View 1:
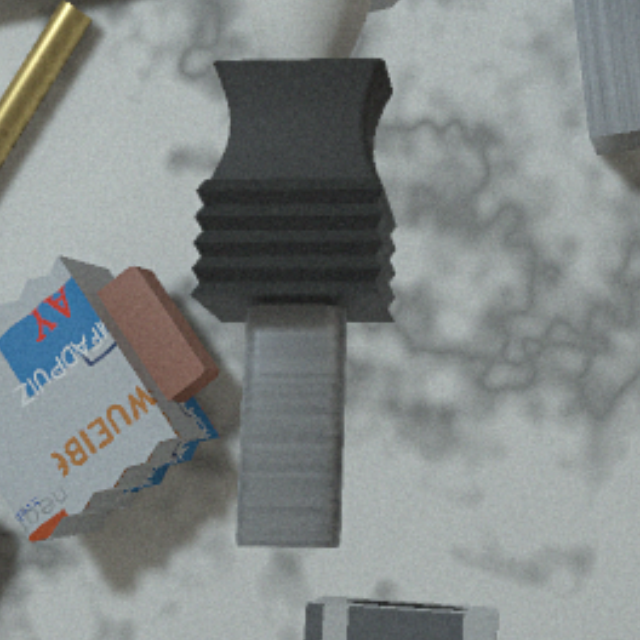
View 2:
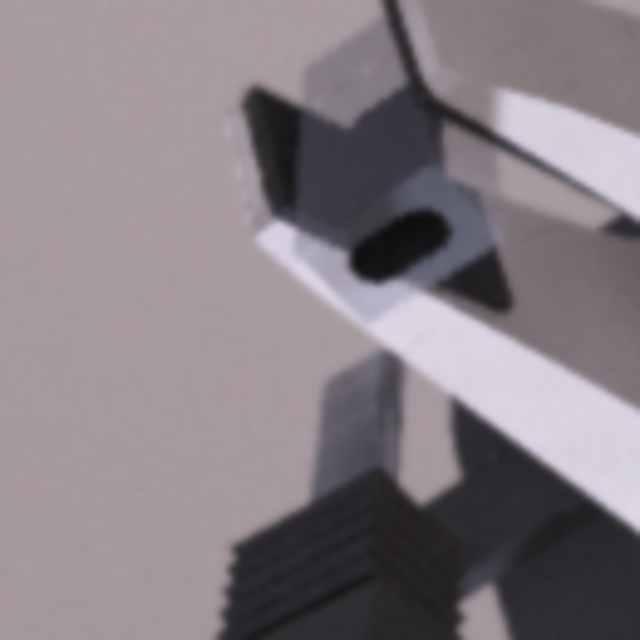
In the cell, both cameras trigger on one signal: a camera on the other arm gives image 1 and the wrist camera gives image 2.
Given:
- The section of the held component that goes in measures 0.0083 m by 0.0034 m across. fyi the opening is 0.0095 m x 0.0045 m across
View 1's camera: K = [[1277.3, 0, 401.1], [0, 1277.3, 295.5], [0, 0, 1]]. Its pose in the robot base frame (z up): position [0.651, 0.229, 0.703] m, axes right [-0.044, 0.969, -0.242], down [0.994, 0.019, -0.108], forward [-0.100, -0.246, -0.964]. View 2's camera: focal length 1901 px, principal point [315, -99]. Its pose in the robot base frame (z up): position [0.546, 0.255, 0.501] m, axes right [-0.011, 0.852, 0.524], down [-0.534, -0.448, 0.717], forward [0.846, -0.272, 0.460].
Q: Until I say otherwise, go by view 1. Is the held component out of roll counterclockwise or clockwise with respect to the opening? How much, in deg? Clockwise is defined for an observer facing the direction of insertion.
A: 0°
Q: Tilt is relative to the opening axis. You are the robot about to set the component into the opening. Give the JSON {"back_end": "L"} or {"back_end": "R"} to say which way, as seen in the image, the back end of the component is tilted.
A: {"back_end": "L"}
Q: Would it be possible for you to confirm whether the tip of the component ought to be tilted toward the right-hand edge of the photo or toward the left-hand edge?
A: It ought to be tilted toward the left-hand edge.
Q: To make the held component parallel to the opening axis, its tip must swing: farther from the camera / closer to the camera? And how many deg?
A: farther, 3°
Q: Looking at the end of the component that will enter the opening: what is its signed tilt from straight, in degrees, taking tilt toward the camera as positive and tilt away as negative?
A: 3°
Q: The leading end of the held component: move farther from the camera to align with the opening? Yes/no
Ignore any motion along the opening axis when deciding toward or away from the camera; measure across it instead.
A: yes
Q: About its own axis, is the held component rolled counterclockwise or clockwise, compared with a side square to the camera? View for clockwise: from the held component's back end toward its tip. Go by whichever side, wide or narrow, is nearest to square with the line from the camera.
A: clockwise
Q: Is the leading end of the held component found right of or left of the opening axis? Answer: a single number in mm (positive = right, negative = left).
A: -9.8
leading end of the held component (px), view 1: [287, 546]
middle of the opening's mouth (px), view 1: [406, 605]
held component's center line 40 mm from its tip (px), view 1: [305, 66]
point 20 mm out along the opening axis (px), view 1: [420, 362]
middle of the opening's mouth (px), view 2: [398, 246]
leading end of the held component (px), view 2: [364, 376]
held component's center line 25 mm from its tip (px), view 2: [342, 612]
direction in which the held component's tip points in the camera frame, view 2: [0.09, -0.48, 0.87]
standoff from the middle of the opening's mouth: 4.2 mm
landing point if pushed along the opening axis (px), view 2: [364, 342]
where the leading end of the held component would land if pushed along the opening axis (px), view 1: [283, 602]
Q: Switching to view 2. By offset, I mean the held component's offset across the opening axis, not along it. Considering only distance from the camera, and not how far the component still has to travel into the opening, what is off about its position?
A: It is too far from the camera
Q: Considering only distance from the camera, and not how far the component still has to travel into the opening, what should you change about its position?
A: Move it closer to the camera
